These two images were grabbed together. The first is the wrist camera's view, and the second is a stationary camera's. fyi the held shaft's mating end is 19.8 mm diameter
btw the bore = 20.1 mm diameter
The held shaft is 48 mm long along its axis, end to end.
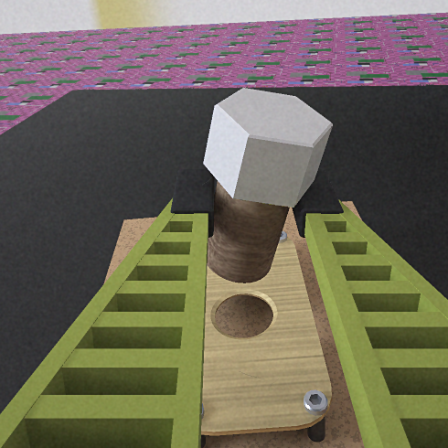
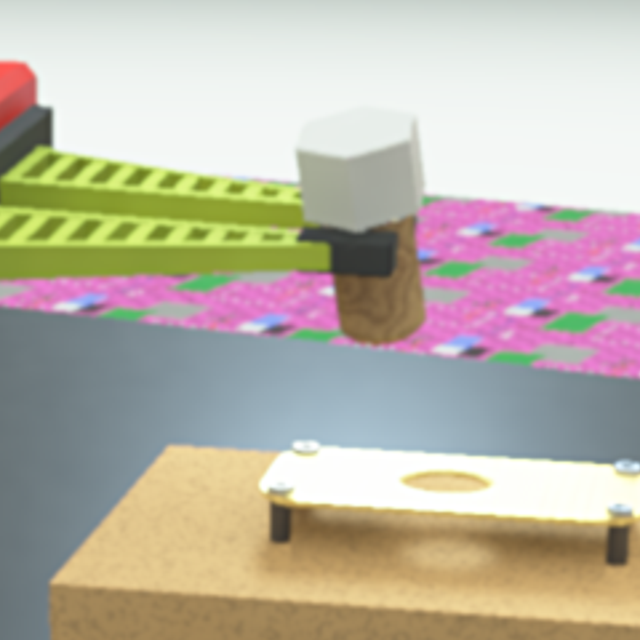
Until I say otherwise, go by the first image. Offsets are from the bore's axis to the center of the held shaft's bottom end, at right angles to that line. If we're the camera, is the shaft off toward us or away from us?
toward us

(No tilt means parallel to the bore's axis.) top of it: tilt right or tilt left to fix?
left

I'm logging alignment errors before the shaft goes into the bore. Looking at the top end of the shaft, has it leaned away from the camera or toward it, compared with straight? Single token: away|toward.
toward

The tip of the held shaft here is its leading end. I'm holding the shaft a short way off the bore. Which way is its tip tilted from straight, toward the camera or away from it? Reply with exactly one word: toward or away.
away

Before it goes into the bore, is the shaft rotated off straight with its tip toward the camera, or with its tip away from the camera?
It's rotated with its tip away from the camera.
